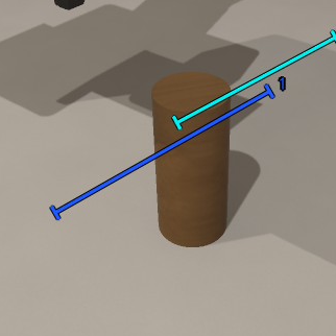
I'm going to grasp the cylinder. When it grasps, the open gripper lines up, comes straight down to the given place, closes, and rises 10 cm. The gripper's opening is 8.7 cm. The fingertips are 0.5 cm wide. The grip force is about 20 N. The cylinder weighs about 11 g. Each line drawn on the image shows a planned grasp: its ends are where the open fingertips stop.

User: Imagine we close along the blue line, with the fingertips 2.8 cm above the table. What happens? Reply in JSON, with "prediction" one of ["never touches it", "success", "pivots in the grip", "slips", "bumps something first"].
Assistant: {"prediction": "success"}
